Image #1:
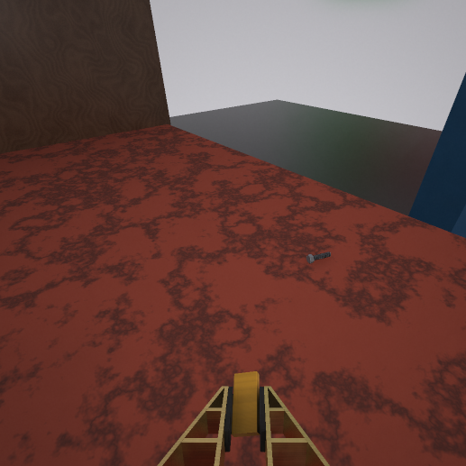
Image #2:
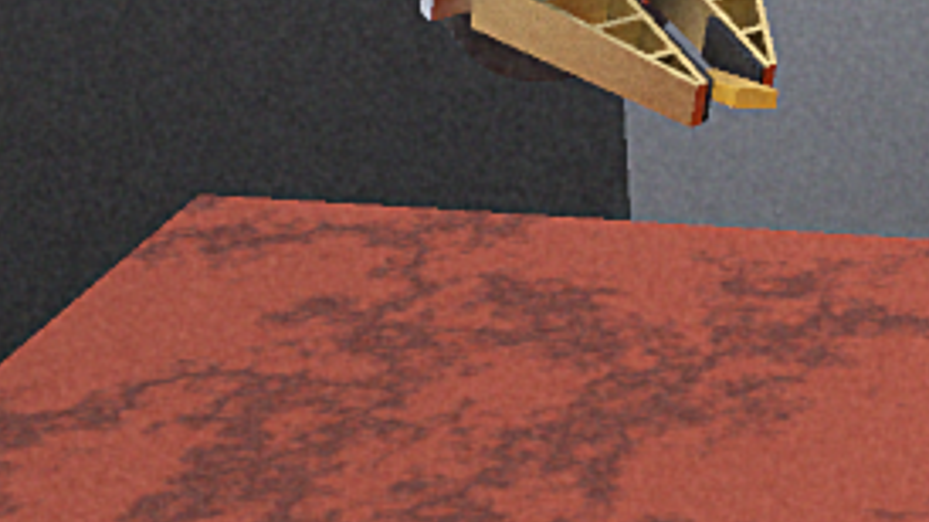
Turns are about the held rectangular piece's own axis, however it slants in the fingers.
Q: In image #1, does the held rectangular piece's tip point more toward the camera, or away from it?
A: Away
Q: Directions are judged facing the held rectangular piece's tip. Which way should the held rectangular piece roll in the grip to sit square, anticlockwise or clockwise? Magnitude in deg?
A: 15° anticlockwise
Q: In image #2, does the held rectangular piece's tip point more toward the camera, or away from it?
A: Toward
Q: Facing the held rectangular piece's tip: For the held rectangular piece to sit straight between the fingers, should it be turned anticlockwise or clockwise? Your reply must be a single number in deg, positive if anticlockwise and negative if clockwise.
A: 15
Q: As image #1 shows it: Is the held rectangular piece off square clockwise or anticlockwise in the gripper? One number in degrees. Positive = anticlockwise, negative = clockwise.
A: 15
